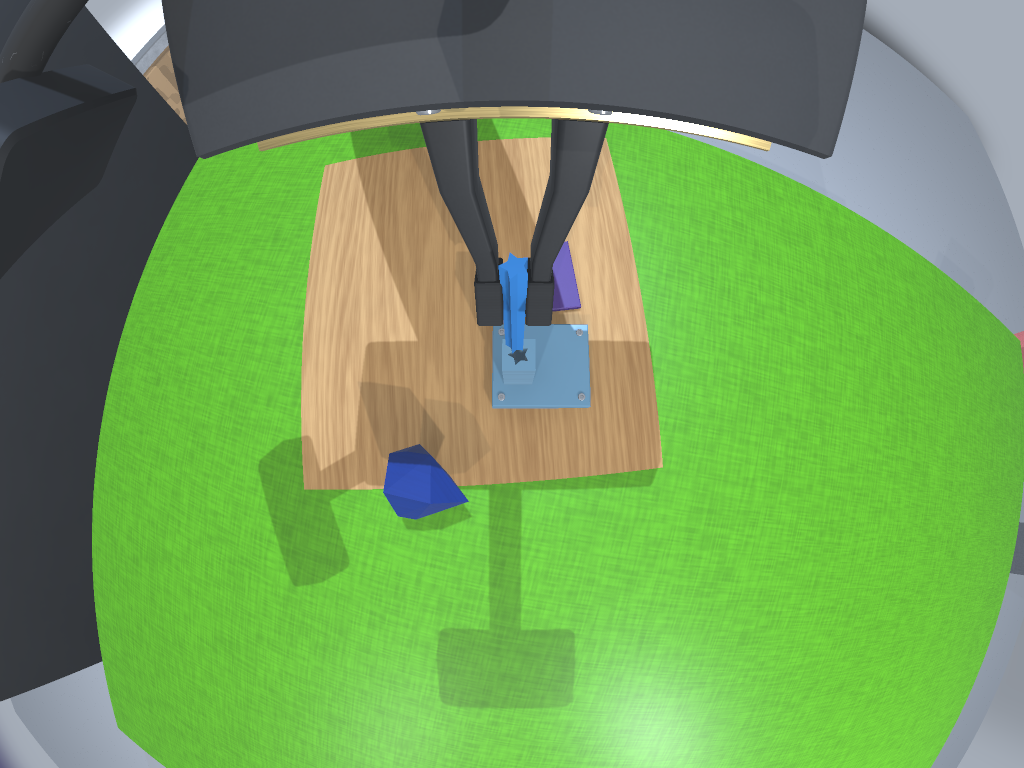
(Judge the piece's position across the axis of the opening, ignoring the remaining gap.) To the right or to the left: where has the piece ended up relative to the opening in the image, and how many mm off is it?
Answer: To the left, 1.8 mm

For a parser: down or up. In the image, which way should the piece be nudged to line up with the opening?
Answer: down
